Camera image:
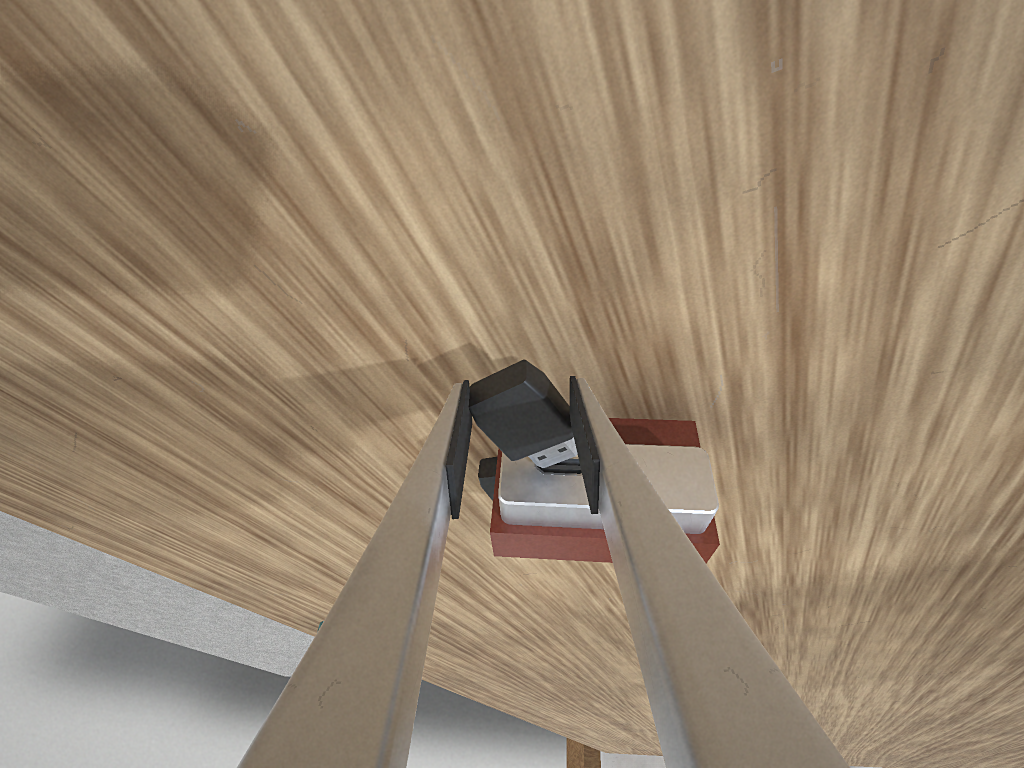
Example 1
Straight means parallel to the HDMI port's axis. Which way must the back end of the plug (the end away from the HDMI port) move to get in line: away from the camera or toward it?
Toward it

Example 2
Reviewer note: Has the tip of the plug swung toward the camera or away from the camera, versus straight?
The tip has swung 5° toward the camera.

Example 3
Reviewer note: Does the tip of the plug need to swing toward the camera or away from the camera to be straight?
The tip needs to swing 5° away from the camera.

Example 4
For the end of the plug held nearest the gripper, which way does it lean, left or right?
left

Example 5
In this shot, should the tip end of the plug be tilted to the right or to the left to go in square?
It should be tilted to the left.

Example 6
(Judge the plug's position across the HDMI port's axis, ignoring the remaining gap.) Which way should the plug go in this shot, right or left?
It should go right.

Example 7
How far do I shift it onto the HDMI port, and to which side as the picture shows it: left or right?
1 mm to the right

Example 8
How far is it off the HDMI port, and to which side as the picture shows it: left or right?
1 mm to the left

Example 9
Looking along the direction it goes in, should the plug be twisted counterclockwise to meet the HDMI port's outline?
No.

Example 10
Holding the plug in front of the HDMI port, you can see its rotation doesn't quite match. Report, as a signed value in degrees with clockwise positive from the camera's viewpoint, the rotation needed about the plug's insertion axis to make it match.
+5 degrees
